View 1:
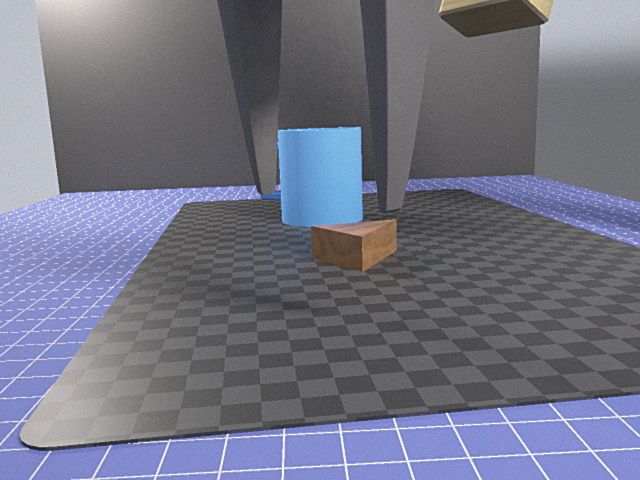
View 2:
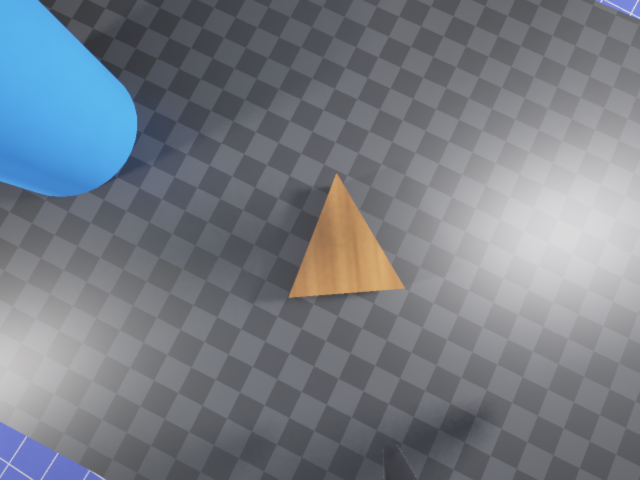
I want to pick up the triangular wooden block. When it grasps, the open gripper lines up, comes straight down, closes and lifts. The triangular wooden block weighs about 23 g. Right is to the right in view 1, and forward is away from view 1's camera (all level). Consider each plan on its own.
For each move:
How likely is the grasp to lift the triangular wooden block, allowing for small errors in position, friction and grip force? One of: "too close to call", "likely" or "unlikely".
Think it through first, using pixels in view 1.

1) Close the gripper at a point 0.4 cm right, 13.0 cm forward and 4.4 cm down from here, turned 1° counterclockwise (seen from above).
Open fingertips: (289, 226) and (372, 243)
Their height above the table: 1.2 cm
Way in: a finger hits the triangular wooden block at (368, 229).
Answer: unlikely

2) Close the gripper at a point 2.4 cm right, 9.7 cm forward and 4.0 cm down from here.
Open fingertips: (312, 227) and (407, 247)
Their height above the table: 1.7 cm
Way in: clear.
The fingers overlap it by 0.7 cm from their tips.
Width at the pads: 4.1 cm
Once gripped, the pads press on it about 25° from head-on.
Weight: about 23 g
Center of mass: (356, 243), 0.0 cm horizontally from the middle of where it's gripped
The pads can hold that.
Answer: likely
